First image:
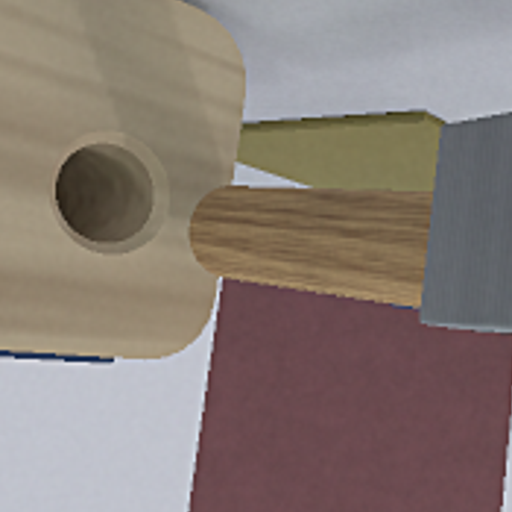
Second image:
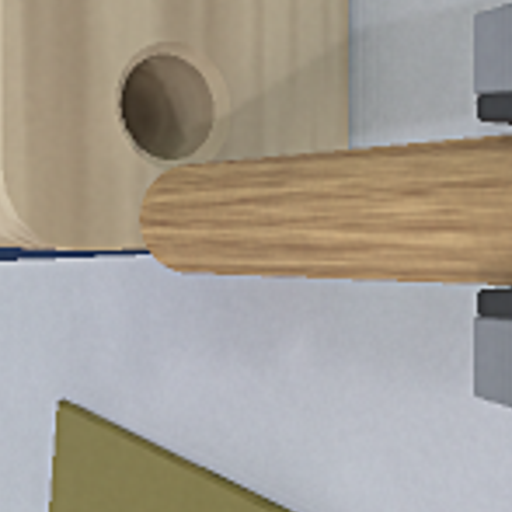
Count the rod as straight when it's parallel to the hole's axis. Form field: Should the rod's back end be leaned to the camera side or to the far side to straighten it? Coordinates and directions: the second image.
The back end should be leaned 4° to the far side.
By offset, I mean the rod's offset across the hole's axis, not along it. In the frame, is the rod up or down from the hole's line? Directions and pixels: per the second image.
It's down from the line in the frame.
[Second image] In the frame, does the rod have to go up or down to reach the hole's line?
It has to go up in the frame.
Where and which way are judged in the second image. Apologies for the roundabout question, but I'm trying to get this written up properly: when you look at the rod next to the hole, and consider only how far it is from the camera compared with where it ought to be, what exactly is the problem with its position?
It's too close to the camera
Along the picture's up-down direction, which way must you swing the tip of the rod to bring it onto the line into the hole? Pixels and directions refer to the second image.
Upward
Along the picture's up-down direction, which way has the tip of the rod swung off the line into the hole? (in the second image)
Downward
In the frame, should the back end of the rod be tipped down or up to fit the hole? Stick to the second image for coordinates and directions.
down
